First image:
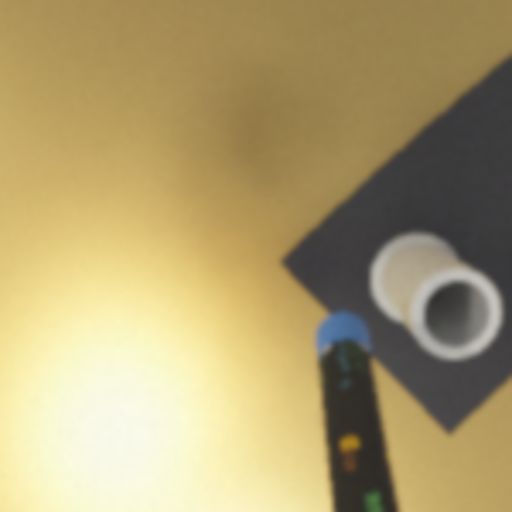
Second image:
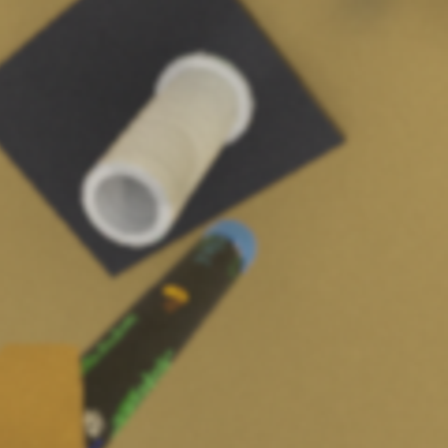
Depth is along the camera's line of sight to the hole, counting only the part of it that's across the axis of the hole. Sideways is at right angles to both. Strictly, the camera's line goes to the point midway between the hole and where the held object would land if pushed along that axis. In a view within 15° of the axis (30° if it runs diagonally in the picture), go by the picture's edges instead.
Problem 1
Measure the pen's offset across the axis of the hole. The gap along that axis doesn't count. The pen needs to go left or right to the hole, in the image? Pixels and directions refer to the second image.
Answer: Left

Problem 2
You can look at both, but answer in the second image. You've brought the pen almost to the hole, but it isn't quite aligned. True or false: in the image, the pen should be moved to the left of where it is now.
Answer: True

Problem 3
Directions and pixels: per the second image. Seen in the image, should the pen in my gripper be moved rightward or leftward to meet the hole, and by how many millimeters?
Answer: Leftward, 20 mm

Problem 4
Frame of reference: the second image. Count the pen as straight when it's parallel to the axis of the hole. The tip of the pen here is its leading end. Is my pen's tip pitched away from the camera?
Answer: Yes.

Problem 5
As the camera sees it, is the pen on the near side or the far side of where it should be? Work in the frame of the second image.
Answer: the near side

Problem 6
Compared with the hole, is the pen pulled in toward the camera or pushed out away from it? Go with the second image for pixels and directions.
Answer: Pulled in
